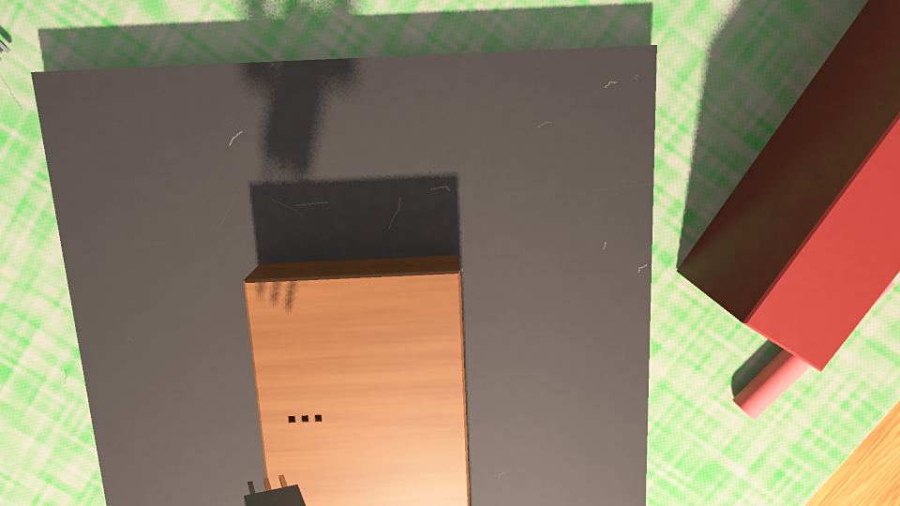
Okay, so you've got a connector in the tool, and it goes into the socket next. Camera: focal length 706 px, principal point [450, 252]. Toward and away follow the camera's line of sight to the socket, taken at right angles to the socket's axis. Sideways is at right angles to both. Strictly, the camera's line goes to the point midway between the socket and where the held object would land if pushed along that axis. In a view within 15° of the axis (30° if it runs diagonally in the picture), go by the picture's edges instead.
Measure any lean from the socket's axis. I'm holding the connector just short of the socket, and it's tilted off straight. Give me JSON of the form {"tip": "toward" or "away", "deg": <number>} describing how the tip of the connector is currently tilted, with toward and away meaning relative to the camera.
{"tip": "away", "deg": 10.2}

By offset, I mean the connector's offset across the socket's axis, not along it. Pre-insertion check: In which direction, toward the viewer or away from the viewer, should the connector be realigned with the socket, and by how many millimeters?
Toward the viewer, 3.6 mm

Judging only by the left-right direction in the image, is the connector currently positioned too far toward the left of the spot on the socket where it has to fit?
Yes

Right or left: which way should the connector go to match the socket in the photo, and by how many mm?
Right, 2.9 mm

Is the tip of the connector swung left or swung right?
It's swung left.

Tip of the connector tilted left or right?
Left

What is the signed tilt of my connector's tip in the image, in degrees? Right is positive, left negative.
-19.5°
